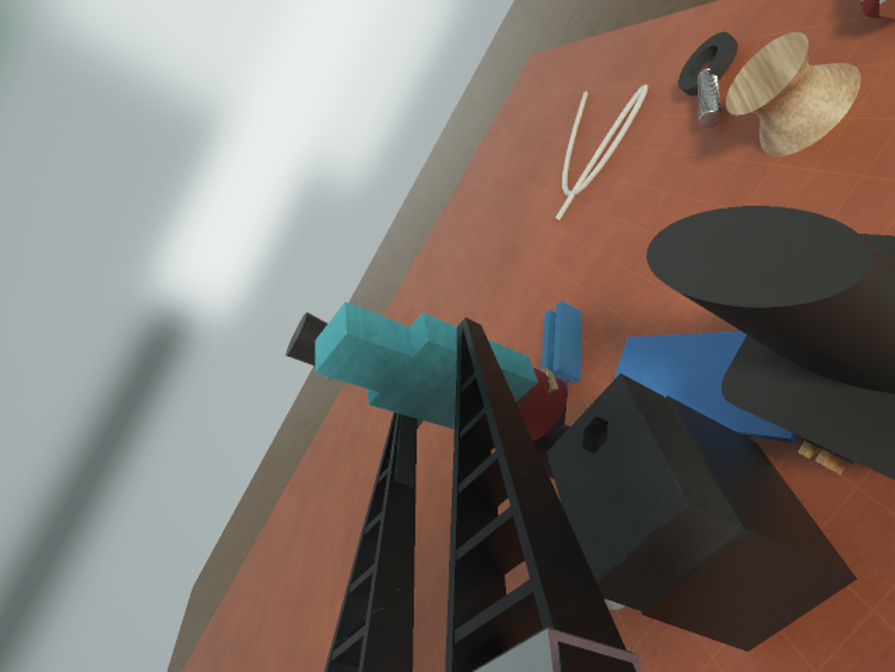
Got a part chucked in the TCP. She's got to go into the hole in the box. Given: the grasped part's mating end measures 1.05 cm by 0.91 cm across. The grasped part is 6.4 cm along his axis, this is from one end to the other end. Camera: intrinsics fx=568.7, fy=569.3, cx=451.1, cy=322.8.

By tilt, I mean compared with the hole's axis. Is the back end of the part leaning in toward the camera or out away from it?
toward
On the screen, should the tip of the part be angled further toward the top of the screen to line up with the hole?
No
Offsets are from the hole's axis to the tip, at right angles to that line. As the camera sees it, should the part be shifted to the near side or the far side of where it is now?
the far side
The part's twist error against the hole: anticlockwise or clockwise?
The twist error is clockwise.
